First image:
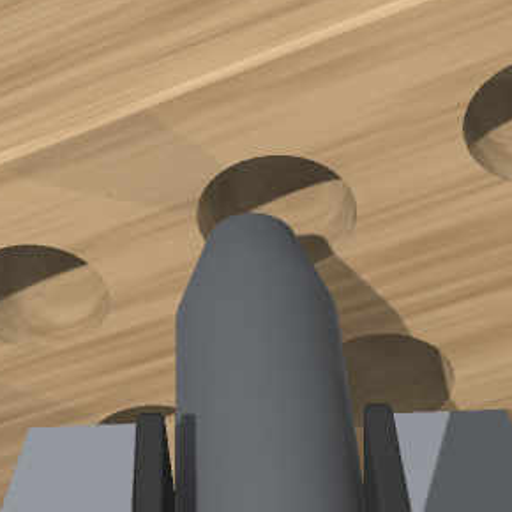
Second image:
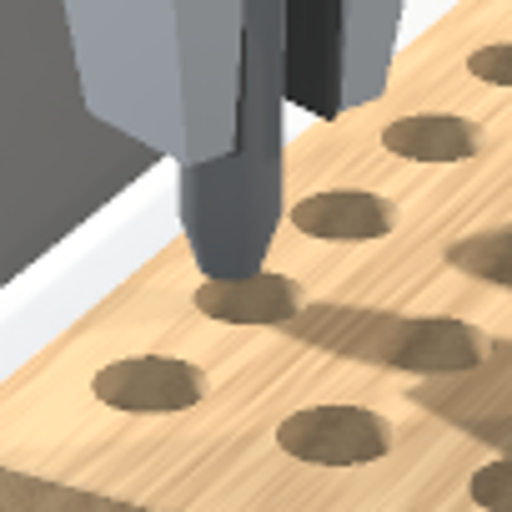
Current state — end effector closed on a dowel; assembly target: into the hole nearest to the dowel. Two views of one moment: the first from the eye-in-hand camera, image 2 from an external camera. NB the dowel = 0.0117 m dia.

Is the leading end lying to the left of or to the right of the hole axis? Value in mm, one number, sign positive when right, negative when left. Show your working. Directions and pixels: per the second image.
Leading end at (229, 266), hole at (251, 297)
Gap along the axis ≈ 4.2 mm
Pushed straight in, it lands at (229, 299)
Its miss has a component of 21.4 px left
Scale that way ≈ 8.91 px/mm
Offset = 21.4 / 8.91 = 2.4 mm
So: -2.4
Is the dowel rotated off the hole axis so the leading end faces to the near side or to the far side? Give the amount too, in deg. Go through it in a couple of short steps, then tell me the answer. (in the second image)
If it were straight, the dowel would be seen about 62° from end-on
It's seen about 62° from end-on
Its tail end leans 62 - 62 = 0°
So: 0 degrees
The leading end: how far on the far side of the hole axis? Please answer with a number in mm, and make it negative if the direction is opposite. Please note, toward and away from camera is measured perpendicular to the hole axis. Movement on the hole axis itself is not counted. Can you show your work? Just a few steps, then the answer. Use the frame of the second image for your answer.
The second image: leading end at (229, 266), hole at (251, 297)
The first image: leading end at (251, 246), hole at (276, 215)
Let g be the gap along the axis, d the offset away from the second image's camera, and s the offset to the right in the second image
s ≈ -2.4 mm
In the second image it looks 3.5 mm out along the axis: 0.88 g + 0.47 d = 3.5
In the first image it looks 2.2 mm out along the axis: 0.72 g - 0.53 d + 0.45 s = 2.2
Solving: g = 4.2 mm, d = -0.5 mm
So: -0.5
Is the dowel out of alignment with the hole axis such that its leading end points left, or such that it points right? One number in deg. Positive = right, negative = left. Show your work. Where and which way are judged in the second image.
Leading end at (229, 266)
10 mm back along its center line: (230, 186)
If it were straight, that would be at (229, 186)
The difference has a component of 0.7 px right
At about 9.01 px/mm, that's 0.7 / 9.01 = 0.1 mm
Its tail end leans asin(0.1 / 10) = 1° that way, so its leading end points left
So: -1
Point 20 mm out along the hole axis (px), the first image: (296, 443)
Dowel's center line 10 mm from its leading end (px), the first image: (259, 356)
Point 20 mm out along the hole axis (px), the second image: (251, 138)
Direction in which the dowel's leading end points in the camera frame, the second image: [0.06, 0.88, 0.47]
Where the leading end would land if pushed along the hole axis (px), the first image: (249, 206)
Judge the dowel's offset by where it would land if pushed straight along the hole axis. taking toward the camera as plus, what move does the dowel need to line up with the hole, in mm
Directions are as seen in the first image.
-1.2 mm
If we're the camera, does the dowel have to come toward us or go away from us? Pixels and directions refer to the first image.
away from us
